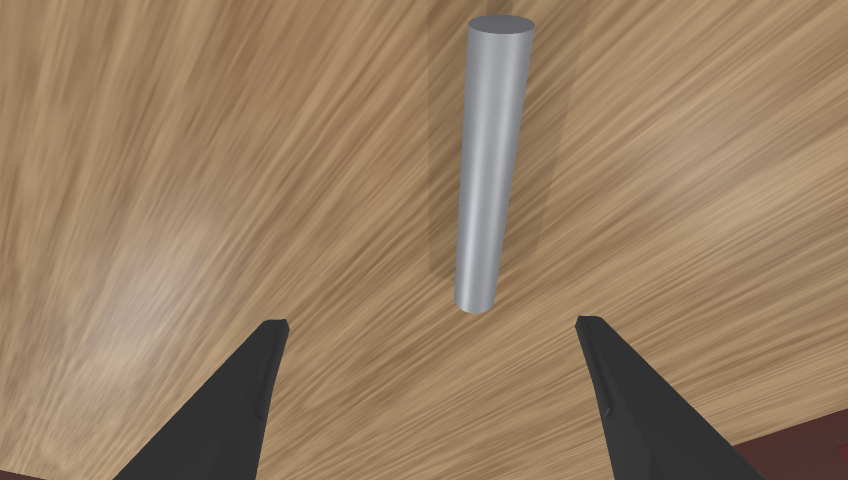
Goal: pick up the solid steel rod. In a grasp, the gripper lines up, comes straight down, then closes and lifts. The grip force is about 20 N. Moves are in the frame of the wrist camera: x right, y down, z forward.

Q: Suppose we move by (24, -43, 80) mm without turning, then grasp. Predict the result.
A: It's held firmly, and lifts cleanly.
